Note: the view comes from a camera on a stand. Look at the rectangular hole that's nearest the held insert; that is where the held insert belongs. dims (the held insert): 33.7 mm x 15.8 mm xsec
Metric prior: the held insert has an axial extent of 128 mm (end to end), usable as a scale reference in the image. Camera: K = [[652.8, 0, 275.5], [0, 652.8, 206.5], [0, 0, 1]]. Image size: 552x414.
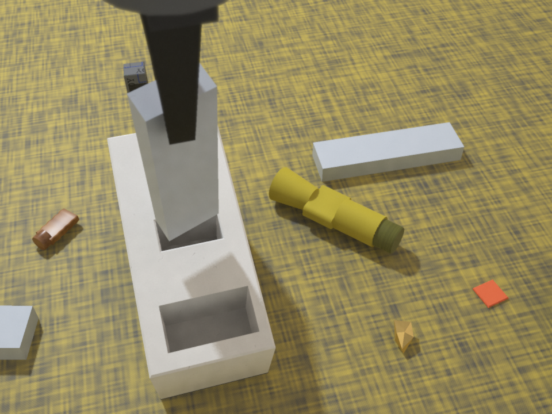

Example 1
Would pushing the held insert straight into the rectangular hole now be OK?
No. Twist the held insert 19 degrees clockwise, as seen from its rear end. Then slide it straight in.
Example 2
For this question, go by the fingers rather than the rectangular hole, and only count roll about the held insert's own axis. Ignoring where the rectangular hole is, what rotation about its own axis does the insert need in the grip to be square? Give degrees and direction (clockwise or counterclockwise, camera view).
19° clockwise
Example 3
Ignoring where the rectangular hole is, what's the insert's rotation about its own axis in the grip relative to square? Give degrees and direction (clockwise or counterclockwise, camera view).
19° counterclockwise
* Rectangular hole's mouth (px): [189, 229]
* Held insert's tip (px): [187, 216]
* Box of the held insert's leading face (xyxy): [155, 193, 218, 241]
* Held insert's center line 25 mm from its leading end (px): [185, 198]
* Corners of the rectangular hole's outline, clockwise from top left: [155, 220], [215, 208], [223, 237], [161, 250]
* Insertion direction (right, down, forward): [-0.07, 0.43, 0.90]
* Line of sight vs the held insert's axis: 25 degrees
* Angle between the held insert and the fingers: 0 degrees
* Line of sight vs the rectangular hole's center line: 23 degrees
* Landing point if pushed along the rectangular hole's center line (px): [189, 229]
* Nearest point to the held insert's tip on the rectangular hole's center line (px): [187, 216]
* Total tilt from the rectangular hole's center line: 0 degrees
